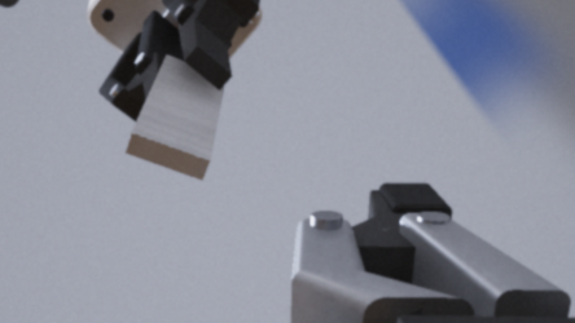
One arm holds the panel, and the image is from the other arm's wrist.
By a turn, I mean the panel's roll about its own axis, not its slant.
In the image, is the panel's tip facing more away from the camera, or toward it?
toward
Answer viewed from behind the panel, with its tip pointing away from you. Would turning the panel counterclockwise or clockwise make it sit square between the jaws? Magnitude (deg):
21° counterclockwise
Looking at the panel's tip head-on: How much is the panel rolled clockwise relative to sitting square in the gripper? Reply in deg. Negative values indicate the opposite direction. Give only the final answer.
-21
